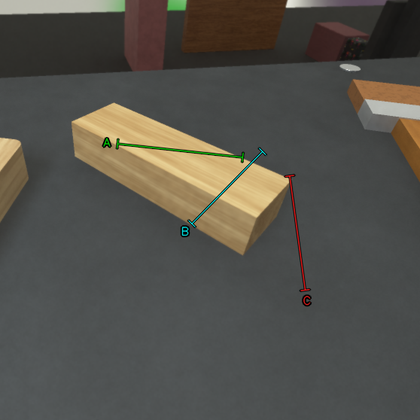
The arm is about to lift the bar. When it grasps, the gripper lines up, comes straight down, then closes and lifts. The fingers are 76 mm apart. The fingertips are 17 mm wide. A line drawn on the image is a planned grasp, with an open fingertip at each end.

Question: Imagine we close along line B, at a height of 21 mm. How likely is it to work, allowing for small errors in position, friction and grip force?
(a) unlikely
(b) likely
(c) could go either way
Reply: b
